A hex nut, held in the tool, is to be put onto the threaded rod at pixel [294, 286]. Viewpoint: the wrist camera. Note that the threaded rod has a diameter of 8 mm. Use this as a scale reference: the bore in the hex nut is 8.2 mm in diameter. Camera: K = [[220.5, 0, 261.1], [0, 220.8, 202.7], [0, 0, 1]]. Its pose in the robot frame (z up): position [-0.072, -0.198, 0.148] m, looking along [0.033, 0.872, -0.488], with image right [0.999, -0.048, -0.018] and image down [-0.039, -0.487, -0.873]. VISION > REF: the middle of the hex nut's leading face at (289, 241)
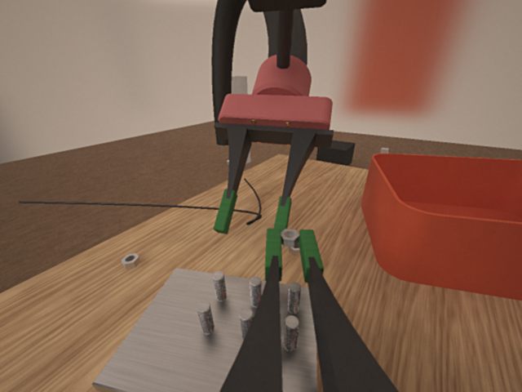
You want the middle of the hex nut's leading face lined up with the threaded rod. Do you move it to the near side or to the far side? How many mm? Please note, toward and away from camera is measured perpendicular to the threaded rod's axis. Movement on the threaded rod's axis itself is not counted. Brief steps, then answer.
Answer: Lower end at (289, 241), threaded rod at (294, 286)
Gap along the axis ≈ 8.6 mm
Pushed straight on, it lands at (289, 250)
Its miss has a component of 35.2 px to the far side
Scale that way ≈ 1.03 px/mm
Offset = 35.2 / 1.03 = 34.2 mm
Answer: 34.2 mm to the near side
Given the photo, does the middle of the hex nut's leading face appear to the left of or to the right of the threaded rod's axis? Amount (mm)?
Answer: 5.8 mm left
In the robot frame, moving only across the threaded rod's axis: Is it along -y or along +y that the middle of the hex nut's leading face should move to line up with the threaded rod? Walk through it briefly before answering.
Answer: Move right ≈ 5.8 mm, along [0.98, -0.21, 0.00]
Move to the far side ≈ -34.1 mm, along [0.21, 0.98, 0.00]
y: 5.8 × -0.21 + -34.1 × 0.98 = -34.6 mm
Answer: -y
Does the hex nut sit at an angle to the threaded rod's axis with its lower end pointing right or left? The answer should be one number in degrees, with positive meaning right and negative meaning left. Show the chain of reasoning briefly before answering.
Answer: Lower end at (289, 241)
10 mm back along its center line: (289, 230)
If it were straight, that would be at (290, 230)
The difference has a component of 0.4 px left
At about 1.37 px/mm, that's 0.4 / 1.37 = 0.3 mm
Its back end leans asin(0.3 / 10) = 2° that way, so its lower end points right
Answer: +2
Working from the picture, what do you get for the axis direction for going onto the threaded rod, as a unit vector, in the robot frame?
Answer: [0.00, 0.00, -1.00]
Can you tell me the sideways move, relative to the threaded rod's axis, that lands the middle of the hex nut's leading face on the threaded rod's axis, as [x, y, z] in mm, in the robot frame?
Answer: [-1.6, -34.6, 0.0]
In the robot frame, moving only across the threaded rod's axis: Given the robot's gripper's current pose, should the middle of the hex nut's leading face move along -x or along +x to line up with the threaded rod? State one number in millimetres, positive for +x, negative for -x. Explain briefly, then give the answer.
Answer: Move right ≈ 5.8 mm, along [0.98, -0.21, 0.00]
Move to the far side ≈ -34.1 mm, along [0.21, 0.98, 0.00]
x: 5.8 × 0.98 + -34.1 × 0.21 = -1.5 mm
Answer: -1.5
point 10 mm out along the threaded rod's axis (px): (295, 275)
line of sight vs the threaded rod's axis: 41 deg
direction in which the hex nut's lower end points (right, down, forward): [0.05, 0.87, 0.49]
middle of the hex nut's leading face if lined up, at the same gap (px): (295, 276)
